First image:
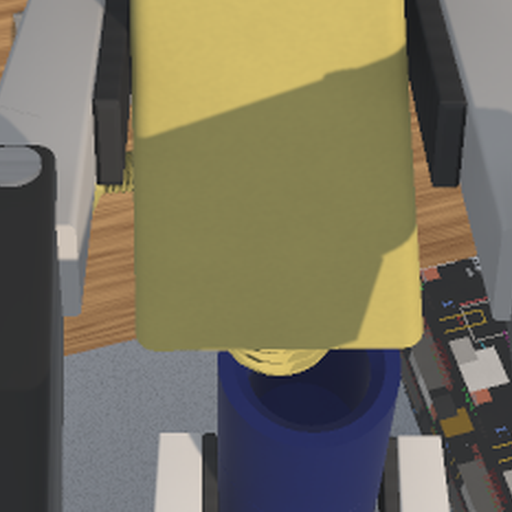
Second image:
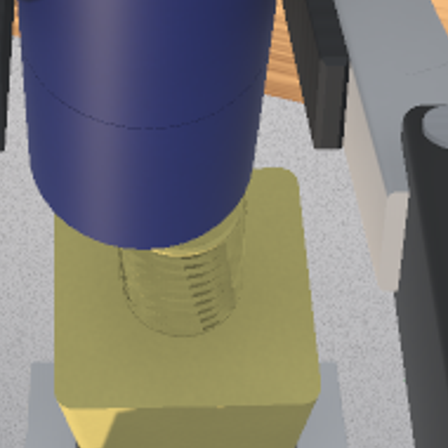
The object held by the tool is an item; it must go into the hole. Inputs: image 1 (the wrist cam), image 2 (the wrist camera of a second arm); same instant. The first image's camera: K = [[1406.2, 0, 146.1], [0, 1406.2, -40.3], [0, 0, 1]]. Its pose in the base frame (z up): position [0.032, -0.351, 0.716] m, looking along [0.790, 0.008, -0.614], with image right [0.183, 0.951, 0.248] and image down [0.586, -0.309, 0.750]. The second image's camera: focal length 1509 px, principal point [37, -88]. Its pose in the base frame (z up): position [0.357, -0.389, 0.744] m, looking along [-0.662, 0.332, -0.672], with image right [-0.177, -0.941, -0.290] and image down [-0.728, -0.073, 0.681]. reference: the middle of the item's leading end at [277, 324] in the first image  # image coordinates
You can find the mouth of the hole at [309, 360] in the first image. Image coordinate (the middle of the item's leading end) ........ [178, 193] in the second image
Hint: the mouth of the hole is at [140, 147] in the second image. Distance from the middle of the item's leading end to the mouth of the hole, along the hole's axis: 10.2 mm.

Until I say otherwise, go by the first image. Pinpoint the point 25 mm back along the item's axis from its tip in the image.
[273, 218]

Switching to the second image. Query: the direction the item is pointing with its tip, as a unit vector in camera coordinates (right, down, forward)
[-0.08, -0.64, -0.77]

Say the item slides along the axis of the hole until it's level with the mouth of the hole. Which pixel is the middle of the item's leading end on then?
[182, 148]

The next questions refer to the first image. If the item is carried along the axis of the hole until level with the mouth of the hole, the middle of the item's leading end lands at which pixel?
[275, 361]

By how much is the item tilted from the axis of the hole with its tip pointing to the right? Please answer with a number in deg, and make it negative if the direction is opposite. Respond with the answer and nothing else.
3

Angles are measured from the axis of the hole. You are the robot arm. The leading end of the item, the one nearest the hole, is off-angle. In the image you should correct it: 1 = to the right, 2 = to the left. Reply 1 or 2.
2

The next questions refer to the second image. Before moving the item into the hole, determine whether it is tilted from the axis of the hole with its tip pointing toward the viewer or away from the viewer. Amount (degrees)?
1° toward

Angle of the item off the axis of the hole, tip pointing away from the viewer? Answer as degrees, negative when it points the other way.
-1
